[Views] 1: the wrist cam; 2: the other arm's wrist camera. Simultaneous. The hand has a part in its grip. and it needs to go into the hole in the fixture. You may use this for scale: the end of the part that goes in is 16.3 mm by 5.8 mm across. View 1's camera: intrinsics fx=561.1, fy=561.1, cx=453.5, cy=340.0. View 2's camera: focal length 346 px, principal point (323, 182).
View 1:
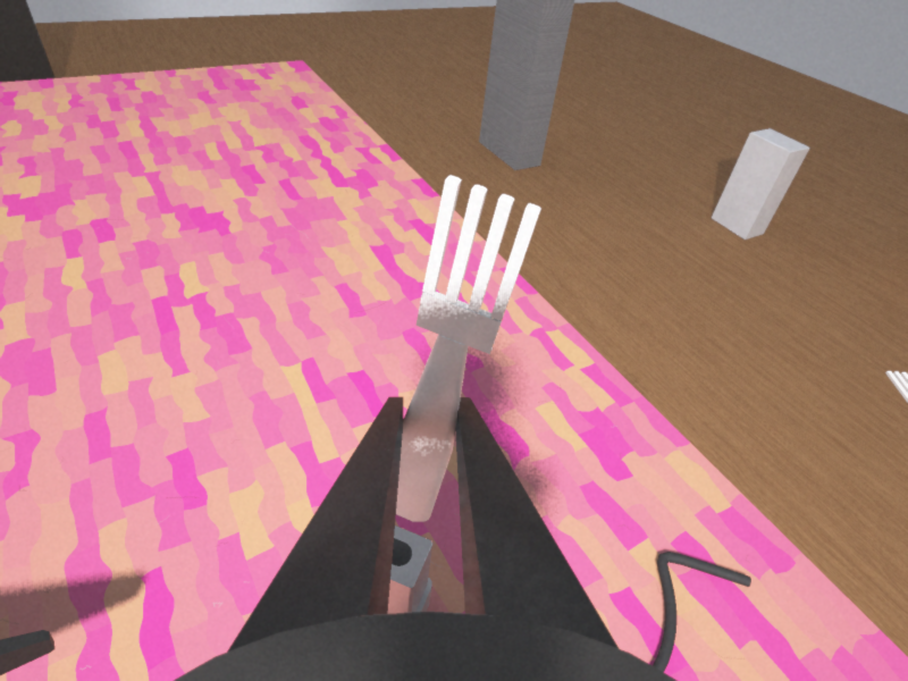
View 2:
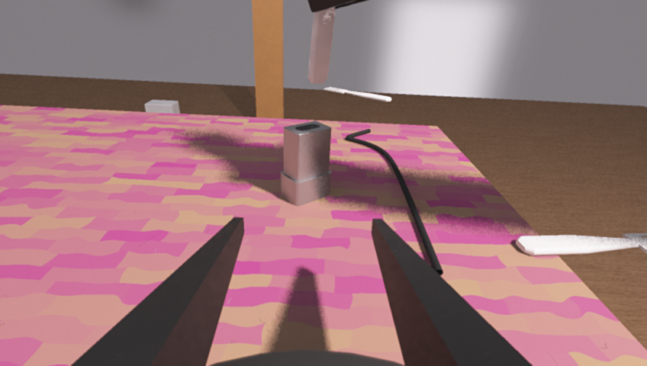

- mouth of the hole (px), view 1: (386, 548)
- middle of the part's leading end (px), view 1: (405, 513)
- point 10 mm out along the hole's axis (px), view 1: (386, 534)
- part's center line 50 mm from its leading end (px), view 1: (430, 421)
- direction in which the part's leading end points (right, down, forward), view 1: [-0.19, 0.71, 0.68]
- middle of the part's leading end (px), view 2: (317, 83)
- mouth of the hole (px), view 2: (307, 127)
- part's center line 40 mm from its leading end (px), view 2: (324, 19)
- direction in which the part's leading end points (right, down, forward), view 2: [-0.12, 0.92, 0.38]
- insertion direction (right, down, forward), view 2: [-0.05, 0.89, 0.46]
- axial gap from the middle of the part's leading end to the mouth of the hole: 30.5 mm
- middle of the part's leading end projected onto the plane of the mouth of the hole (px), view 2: (315, 125)
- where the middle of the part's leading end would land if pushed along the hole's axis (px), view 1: (403, 556)
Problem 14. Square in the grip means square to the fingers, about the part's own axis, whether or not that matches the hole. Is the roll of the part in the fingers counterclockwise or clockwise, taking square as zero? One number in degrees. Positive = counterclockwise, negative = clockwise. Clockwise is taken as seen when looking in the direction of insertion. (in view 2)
-20
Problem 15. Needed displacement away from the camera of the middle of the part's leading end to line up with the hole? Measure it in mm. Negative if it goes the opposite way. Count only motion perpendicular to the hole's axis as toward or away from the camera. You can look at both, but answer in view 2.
-4.0
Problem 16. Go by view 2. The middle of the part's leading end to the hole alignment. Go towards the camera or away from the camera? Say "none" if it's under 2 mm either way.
towards
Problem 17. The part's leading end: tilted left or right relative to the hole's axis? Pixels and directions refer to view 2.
left
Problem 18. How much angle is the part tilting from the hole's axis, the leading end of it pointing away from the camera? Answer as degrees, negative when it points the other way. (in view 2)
-5
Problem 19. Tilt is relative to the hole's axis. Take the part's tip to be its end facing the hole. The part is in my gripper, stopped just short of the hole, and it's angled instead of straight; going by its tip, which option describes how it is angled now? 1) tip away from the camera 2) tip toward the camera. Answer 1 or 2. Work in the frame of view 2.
2
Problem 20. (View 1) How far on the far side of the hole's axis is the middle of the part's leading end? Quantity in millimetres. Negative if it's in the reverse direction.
-3.0
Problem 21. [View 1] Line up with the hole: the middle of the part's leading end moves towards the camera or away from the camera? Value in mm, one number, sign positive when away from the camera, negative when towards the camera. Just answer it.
3.0
